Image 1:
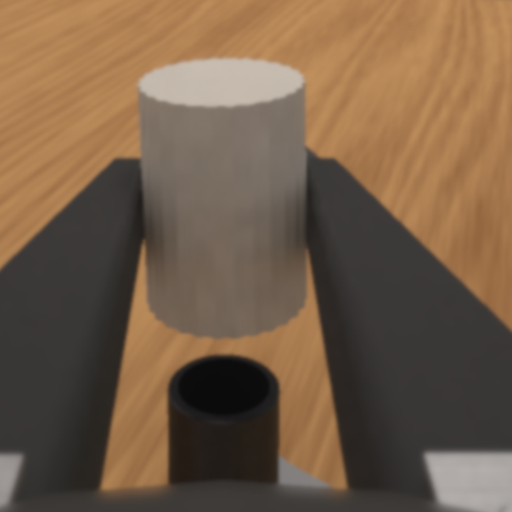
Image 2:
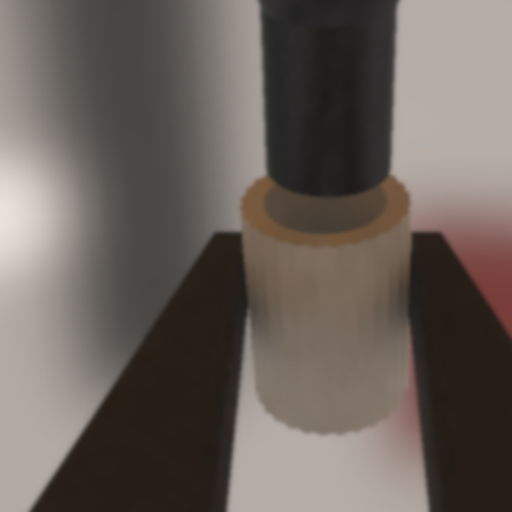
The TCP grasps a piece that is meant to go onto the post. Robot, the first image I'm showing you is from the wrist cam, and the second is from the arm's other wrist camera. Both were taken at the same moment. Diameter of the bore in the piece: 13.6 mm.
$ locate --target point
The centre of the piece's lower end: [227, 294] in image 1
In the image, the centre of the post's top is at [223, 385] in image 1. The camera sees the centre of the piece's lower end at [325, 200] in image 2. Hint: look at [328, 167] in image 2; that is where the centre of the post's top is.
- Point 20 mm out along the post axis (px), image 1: [224, 218]
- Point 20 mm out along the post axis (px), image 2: [328, 327]
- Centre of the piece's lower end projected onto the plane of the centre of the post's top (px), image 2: [325, 139]
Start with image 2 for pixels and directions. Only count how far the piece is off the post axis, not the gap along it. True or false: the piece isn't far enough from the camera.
False
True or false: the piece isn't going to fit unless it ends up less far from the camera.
True
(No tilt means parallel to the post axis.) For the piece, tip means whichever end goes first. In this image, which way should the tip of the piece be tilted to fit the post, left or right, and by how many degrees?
Right, 2 degrees
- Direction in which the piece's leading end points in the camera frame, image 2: [-0.03, -0.84, -0.55]
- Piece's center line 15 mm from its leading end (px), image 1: [223, 173]
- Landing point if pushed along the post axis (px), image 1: [226, 352]
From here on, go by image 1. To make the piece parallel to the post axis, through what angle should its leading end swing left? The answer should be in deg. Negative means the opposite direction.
2
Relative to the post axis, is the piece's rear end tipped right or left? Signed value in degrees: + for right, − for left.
-2
